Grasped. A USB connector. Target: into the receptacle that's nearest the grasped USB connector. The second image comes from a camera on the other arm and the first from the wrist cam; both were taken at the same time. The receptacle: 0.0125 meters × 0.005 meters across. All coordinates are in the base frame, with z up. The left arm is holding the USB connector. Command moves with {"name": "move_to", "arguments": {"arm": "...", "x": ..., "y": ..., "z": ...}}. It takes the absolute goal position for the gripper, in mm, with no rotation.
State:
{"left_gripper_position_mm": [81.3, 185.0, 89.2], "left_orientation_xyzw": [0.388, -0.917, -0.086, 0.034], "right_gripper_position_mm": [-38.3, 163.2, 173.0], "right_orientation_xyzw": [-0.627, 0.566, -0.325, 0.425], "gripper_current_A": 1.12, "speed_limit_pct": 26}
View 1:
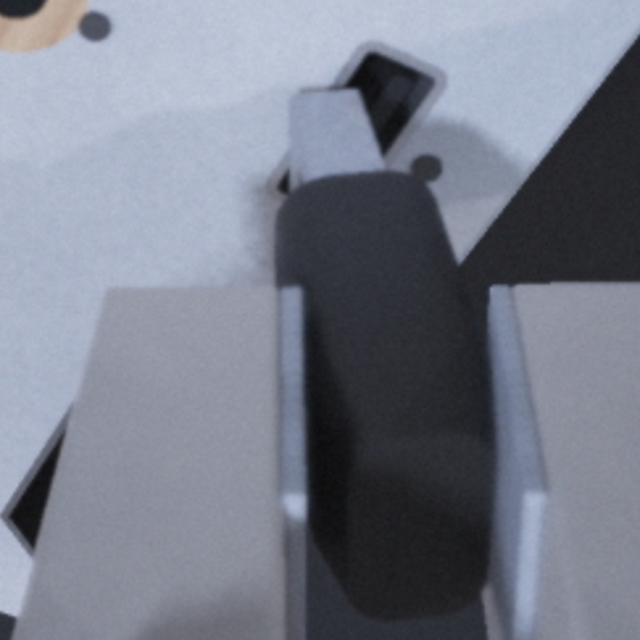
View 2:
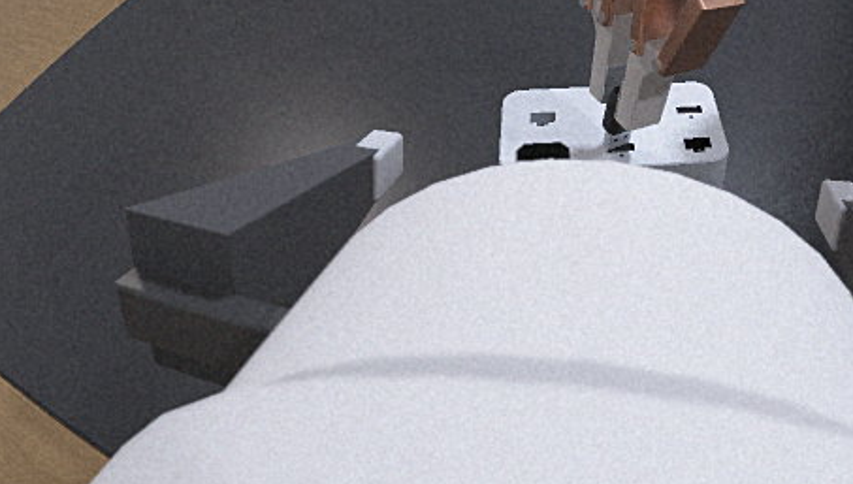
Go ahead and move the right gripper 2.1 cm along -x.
{"name": "move_to", "arguments": {"arm": "right", "x": -59.3, "y": 163.2, "z": 173.0}}

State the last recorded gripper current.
1.12 A

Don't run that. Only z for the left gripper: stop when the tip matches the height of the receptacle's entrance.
{"name": "move_to", "arguments": {"arm": "left", "x": 81.3, "y": 185.0, "z": 87.3}}
